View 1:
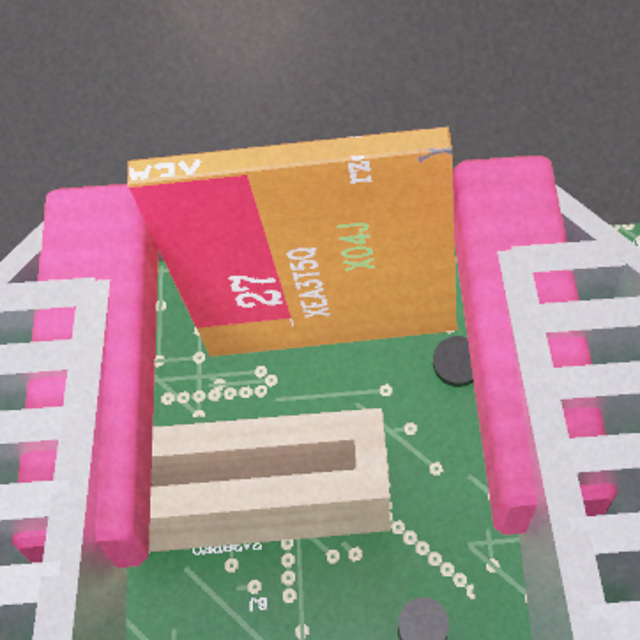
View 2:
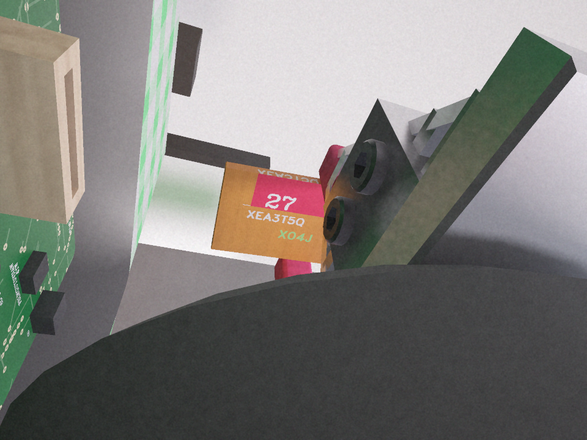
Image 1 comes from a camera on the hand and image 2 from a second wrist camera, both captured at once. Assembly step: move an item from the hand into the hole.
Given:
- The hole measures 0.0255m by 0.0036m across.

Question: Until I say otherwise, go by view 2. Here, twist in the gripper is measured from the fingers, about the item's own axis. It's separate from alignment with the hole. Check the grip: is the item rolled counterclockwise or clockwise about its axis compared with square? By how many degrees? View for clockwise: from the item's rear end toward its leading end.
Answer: 0.0 degrees
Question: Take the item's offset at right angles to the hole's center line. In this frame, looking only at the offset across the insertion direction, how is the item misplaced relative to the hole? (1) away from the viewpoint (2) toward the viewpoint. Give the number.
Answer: 1
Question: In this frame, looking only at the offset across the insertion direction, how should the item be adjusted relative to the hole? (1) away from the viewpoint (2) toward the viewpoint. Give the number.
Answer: 2
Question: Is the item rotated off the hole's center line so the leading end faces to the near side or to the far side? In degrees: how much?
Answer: far side, 1.9 degrees
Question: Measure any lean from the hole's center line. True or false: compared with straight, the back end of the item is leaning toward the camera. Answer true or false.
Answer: true
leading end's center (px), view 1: (332, 334)
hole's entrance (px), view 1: (246, 463)
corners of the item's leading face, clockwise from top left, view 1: (210, 337), (454, 311), (456, 331), (210, 357)
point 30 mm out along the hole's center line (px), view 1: (210, 360)
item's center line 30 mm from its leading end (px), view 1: (292, 168)
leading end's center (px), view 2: (217, 208)
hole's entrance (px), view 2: (72, 139)
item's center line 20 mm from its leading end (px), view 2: (304, 222)
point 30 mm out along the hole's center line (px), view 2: (237, 176)
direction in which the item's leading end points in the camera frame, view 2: [-0.97, -0.15, -0.21]
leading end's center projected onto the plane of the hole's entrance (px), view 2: (79, 181)
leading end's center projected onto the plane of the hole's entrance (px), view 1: (344, 434)
